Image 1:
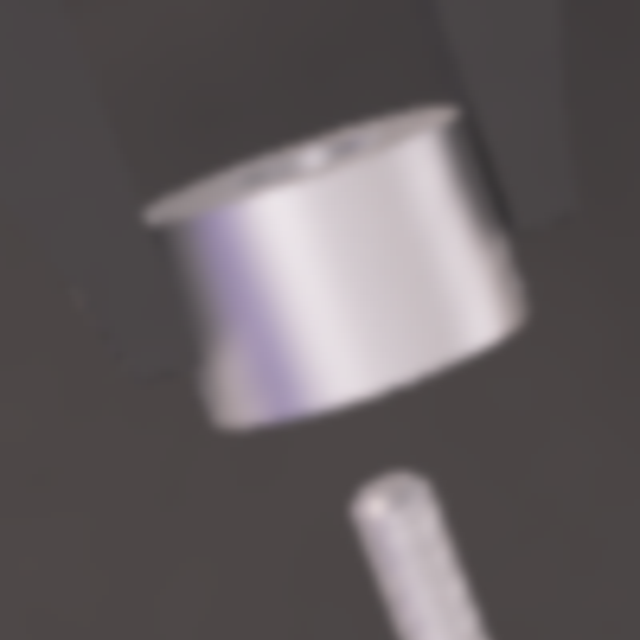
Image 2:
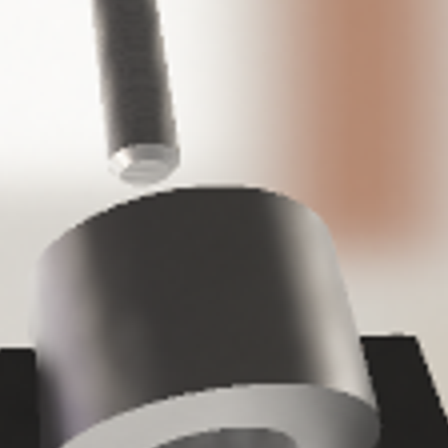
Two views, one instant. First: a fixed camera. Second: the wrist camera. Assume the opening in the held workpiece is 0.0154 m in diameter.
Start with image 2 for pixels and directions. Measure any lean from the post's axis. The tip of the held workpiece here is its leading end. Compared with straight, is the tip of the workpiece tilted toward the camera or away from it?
The tip is tilted 8° away from the camera.
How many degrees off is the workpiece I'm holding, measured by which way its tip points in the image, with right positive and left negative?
-3°
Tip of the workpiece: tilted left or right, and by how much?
Left by 3°
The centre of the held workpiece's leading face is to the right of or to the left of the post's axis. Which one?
Right
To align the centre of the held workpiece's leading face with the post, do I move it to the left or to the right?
Left
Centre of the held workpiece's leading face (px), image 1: [372, 367]
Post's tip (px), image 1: [386, 486]
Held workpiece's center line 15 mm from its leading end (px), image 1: [316, 214]
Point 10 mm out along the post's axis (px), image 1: [350, 390]
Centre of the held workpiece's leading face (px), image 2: [180, 279]
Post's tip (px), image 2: [145, 173]
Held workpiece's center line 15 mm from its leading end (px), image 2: [204, 417]
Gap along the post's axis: 11.5 mm
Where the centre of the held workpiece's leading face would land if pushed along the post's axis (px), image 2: [168, 177]
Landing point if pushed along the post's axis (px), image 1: [414, 478]
